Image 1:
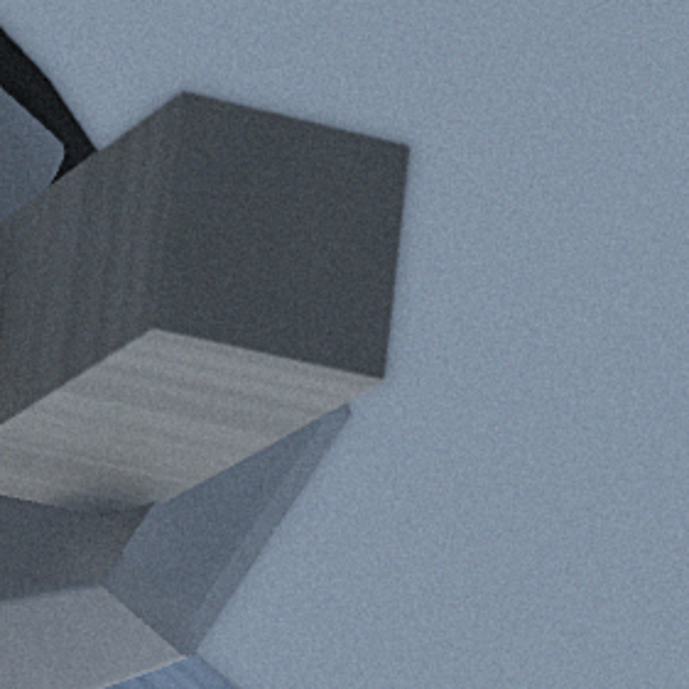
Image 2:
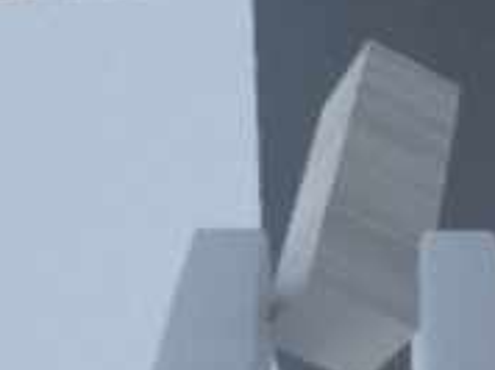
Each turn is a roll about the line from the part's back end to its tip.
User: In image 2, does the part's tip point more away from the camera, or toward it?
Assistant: Away
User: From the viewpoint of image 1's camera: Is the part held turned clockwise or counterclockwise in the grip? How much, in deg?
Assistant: Counterclockwise, 26 degrees
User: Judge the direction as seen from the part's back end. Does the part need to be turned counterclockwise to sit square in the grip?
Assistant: Yes
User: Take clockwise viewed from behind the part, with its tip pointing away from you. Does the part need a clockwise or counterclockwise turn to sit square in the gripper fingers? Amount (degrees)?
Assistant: Counterclockwise, 26 degrees
